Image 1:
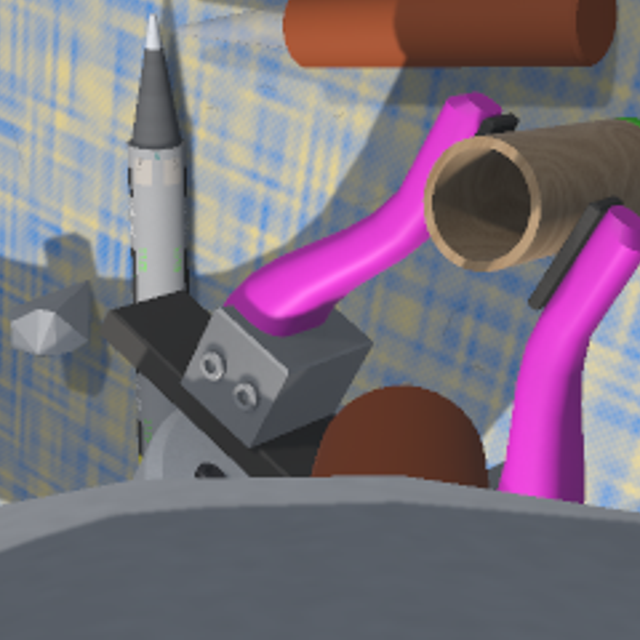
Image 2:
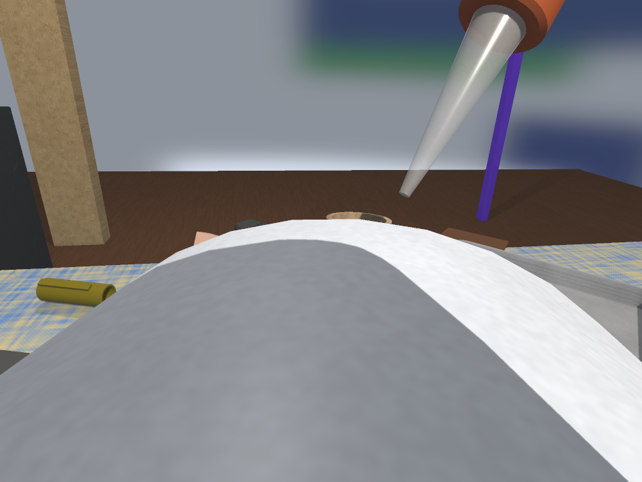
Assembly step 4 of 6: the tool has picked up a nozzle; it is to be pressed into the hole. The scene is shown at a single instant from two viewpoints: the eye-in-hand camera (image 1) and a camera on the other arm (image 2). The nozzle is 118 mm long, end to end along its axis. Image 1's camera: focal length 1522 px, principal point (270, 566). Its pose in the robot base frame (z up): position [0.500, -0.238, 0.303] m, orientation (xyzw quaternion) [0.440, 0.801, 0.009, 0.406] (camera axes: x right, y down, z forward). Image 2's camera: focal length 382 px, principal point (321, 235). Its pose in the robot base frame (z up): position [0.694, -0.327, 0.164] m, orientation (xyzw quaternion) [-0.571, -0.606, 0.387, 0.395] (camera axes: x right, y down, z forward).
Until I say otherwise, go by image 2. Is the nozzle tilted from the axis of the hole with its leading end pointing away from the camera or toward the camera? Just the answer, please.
toward

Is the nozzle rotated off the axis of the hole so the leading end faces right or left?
left

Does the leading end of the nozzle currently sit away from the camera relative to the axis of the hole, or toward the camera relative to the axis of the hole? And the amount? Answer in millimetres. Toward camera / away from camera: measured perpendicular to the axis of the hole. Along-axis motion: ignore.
22.3 mm toward

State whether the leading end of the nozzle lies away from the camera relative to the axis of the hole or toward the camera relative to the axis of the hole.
toward
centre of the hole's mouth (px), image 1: (480, 205)
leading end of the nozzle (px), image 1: (406, 389)
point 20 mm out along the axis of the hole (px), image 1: (403, 221)
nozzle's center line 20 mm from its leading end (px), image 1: (404, 423)
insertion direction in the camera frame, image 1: [0.59, -0.28, 0.76]
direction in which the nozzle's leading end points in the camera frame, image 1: [0.10, -0.32, 0.94]
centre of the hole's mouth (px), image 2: (358, 218)
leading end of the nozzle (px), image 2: (404, 194)
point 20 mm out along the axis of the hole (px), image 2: (364, 144)
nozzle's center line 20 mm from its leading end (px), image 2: (450, 111)
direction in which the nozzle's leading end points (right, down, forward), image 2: [-0.49, 0.87, -0.02]
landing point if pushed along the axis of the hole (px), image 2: (398, 243)
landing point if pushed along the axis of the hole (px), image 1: (445, 375)
